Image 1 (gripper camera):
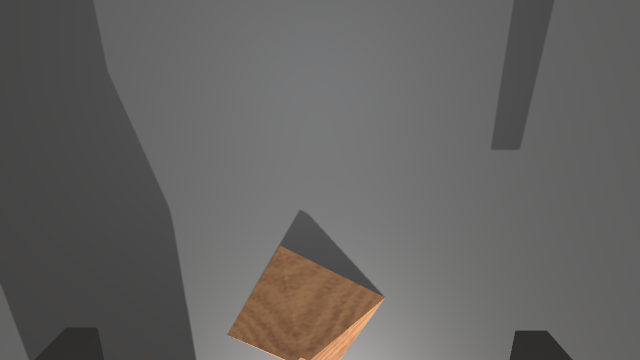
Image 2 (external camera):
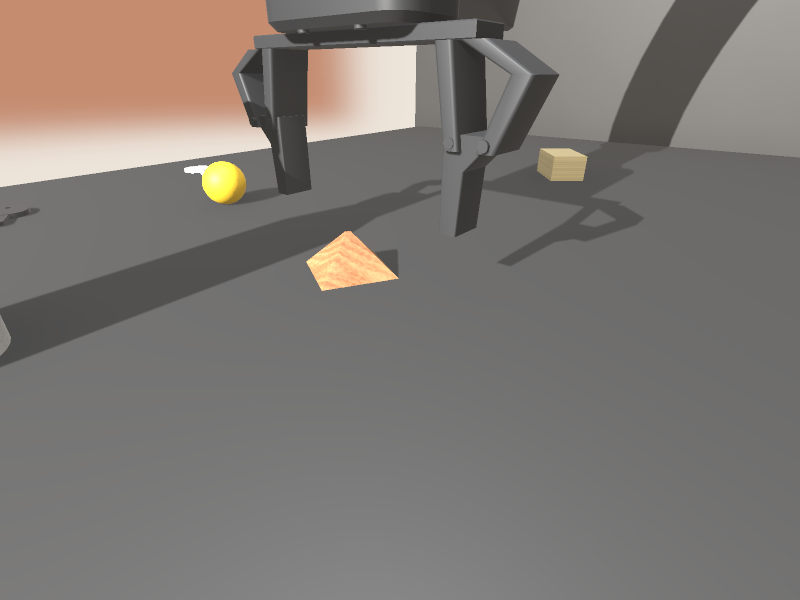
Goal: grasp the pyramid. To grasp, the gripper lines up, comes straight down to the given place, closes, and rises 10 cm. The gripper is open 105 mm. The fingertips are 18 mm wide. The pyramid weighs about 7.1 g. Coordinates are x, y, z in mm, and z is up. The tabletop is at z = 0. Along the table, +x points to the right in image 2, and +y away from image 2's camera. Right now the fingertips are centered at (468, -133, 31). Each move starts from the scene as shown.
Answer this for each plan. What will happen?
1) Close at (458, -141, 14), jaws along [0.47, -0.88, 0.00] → It slips out of the fingers as they lift.
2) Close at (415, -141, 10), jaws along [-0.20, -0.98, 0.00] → The fingers miss it, and close on air.
